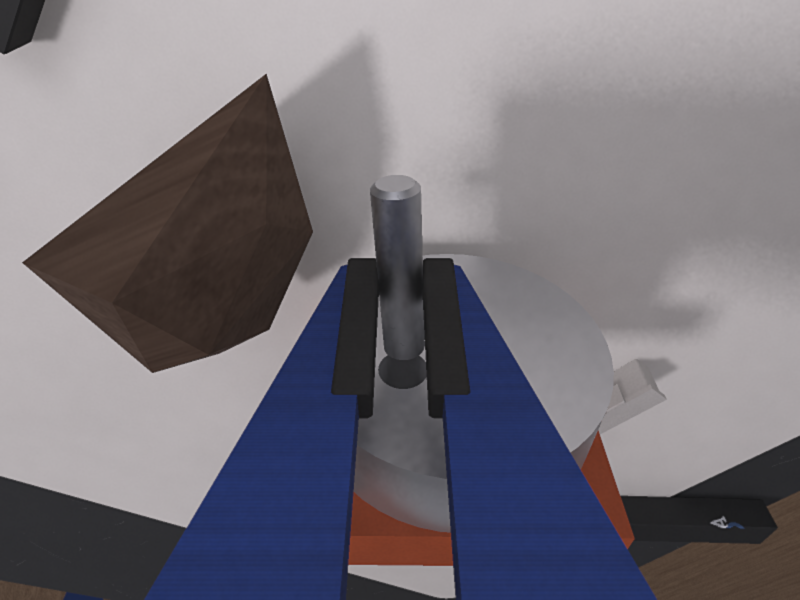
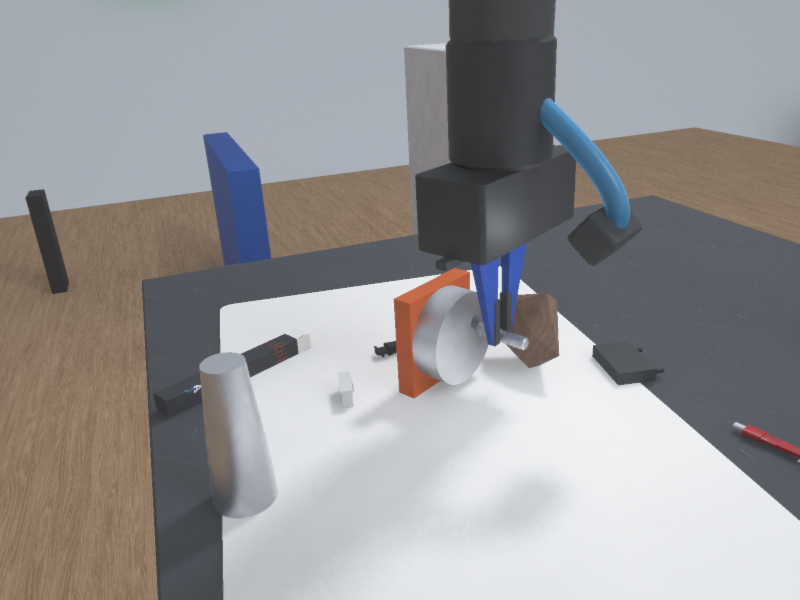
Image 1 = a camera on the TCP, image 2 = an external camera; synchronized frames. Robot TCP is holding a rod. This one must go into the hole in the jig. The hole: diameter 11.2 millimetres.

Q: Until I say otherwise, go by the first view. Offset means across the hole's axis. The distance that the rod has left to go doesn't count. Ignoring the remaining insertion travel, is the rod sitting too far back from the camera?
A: Yes.
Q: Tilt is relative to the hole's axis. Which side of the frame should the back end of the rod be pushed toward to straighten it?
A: Right
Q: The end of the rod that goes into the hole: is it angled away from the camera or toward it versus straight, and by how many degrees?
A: Toward the camera, 4°
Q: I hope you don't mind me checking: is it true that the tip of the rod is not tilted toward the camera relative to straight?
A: No
